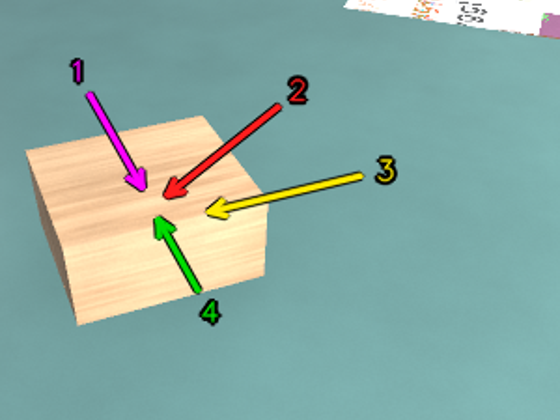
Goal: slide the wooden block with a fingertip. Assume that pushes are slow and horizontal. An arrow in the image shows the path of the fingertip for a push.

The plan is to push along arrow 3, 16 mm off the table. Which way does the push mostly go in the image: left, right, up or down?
left

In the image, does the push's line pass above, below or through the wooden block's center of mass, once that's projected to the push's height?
Below it

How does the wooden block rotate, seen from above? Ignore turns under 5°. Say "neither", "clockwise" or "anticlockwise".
clockwise
